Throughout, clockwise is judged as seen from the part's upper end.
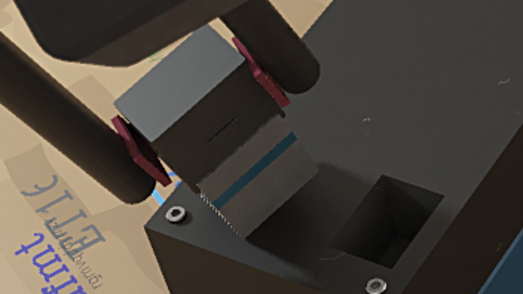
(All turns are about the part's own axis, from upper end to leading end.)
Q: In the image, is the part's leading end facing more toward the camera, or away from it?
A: Away
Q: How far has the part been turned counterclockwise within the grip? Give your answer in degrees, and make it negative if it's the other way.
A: 12.7
